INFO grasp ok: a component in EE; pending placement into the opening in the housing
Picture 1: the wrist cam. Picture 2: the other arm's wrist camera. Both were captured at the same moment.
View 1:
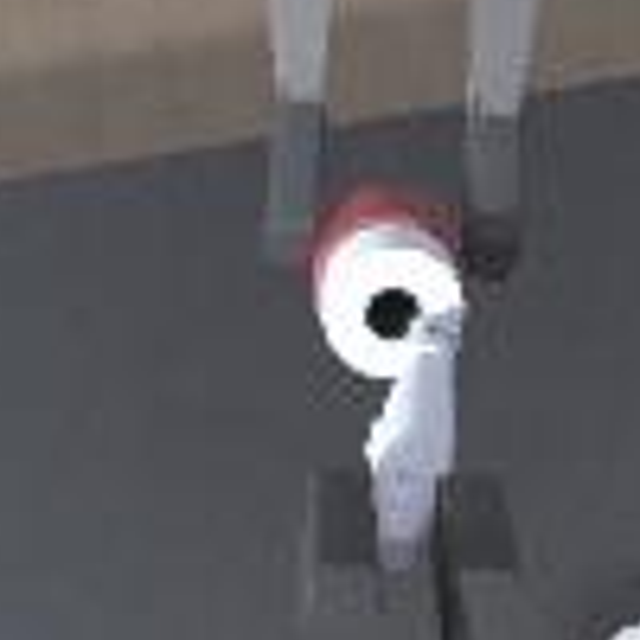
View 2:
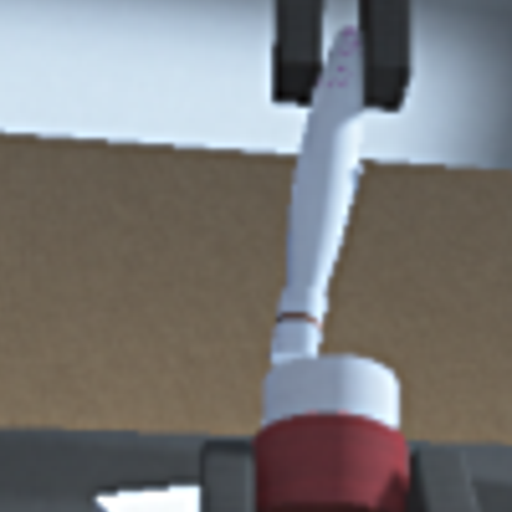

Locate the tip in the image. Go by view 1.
(433, 335)
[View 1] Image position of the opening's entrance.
(393, 314)
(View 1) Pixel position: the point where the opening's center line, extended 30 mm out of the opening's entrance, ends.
(403, 404)
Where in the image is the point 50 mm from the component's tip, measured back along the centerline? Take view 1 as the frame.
(404, 499)
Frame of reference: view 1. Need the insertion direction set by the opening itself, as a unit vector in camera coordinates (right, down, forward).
[0.05, -0.51, 0.86]
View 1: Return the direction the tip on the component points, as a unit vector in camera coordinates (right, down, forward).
[0.18, -0.50, 0.85]
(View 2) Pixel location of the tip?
(292, 362)
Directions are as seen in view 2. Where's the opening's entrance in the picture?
(329, 384)
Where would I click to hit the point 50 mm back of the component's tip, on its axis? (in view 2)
(338, 98)
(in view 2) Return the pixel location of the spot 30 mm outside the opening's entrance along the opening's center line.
(332, 216)
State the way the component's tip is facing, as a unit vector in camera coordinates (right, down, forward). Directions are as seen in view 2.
[-0.19, 0.93, -0.32]
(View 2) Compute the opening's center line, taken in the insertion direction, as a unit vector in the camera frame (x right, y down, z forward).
[-0.05, 0.94, -0.33]
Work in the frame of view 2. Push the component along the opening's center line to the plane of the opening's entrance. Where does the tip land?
(291, 386)
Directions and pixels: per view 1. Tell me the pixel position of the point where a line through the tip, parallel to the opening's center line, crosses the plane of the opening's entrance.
(431, 324)
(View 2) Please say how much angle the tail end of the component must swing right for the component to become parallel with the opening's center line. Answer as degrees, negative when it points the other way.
-7.5
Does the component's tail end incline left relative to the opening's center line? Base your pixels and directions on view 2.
no
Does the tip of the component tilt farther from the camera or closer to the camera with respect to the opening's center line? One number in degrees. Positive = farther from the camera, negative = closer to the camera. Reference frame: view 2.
-0.8
